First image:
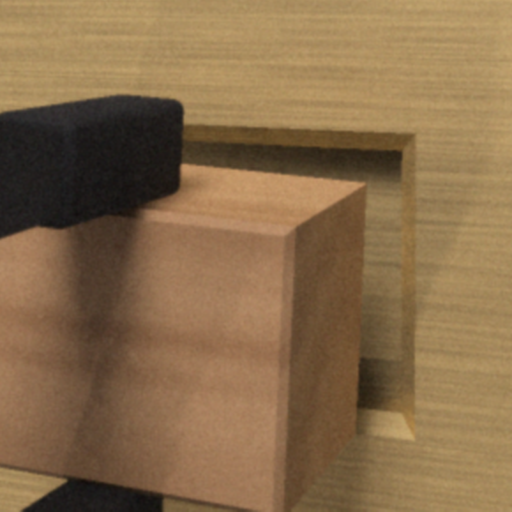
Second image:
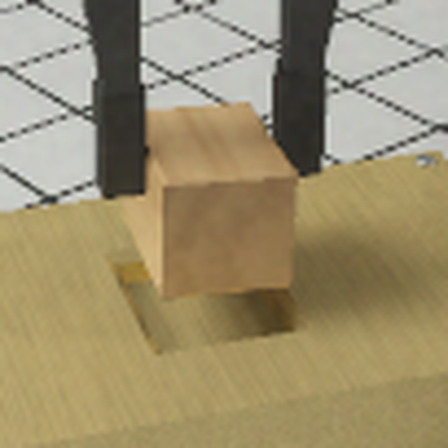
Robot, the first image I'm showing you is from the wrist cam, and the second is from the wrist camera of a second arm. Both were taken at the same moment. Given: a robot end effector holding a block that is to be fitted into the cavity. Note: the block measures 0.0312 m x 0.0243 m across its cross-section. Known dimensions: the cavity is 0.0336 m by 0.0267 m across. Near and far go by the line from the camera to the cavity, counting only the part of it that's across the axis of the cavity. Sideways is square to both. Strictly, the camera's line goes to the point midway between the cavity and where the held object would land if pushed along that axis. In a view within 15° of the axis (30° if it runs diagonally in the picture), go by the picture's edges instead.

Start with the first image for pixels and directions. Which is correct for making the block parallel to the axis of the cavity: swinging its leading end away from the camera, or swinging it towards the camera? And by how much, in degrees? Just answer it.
towards, 0.5°

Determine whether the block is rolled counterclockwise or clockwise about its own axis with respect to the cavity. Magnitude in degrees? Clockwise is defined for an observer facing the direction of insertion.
clockwise, 3.0°

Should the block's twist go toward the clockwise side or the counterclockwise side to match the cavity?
counterclockwise

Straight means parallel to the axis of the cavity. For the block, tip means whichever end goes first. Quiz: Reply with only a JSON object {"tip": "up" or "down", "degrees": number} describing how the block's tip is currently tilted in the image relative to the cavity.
{"tip": "up", "degrees": 2.5}

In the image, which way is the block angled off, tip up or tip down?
Tip up

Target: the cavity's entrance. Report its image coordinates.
(241, 273)

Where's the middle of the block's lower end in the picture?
(212, 287)

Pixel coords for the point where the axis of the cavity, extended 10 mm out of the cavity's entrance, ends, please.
(203, 291)

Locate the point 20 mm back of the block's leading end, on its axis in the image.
(128, 339)

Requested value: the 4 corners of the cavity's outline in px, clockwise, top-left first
(98, 138), (396, 152), (395, 418), (97, 384)

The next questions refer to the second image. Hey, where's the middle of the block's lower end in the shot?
(205, 254)

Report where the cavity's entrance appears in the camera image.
(204, 289)

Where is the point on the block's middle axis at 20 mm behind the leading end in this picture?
(208, 156)

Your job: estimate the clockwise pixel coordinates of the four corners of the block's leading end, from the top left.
(129, 223), (242, 213), (285, 287), (163, 299)

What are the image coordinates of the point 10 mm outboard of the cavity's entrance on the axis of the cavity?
(205, 243)

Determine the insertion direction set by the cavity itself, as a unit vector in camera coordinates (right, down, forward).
[-0.01, 0.80, 0.60]

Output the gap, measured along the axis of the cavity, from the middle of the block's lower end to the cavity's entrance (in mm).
8 mm

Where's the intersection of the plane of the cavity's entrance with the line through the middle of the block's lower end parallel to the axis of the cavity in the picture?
(204, 289)

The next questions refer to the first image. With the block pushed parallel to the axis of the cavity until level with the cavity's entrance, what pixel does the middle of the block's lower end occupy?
(240, 273)
